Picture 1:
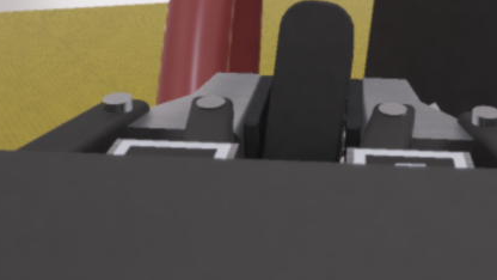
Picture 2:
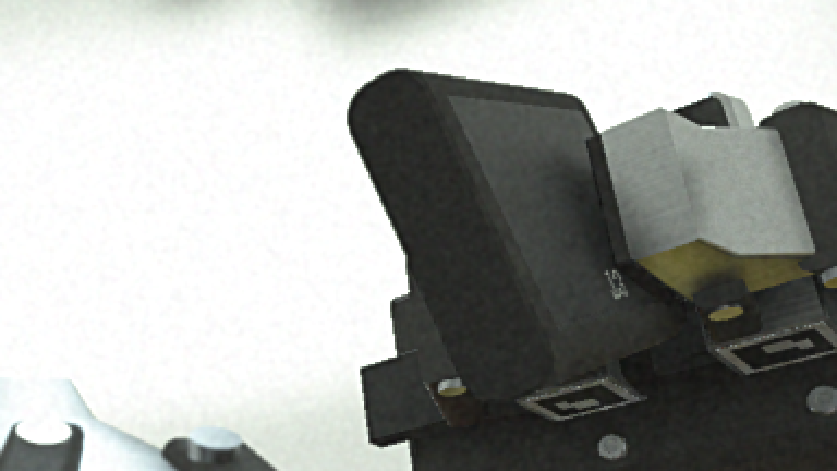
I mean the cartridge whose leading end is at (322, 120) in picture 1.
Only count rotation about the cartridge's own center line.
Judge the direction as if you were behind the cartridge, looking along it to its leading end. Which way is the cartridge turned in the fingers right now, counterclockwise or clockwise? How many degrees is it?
clockwise, 5°
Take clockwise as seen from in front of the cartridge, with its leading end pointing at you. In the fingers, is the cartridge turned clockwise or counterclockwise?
counterclockwise
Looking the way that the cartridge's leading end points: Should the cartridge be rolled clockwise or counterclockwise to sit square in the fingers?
counterclockwise
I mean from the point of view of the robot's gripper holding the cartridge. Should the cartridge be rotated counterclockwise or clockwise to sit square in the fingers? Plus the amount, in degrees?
counterclockwise, 5°
